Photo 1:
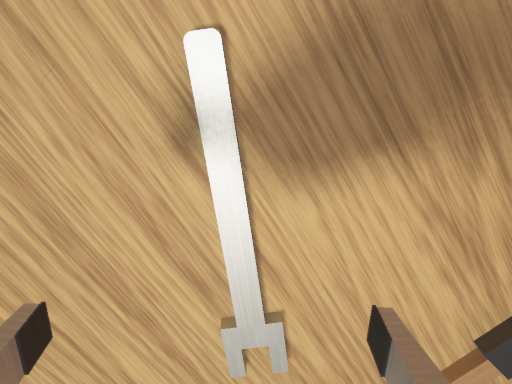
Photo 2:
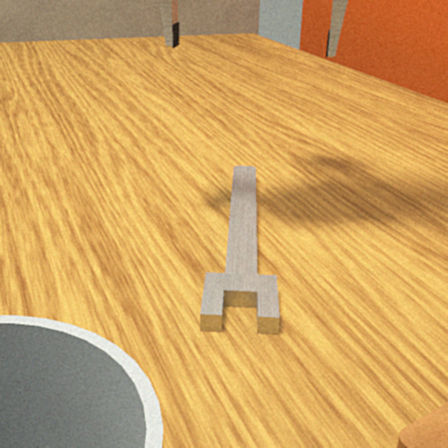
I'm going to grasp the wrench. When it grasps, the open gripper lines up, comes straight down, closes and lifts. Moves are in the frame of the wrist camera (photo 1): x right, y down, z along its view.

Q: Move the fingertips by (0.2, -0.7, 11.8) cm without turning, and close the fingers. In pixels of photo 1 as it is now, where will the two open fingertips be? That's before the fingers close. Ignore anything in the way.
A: (156, 243) and (315, 245)

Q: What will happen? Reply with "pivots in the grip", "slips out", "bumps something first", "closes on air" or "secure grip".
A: secure grip
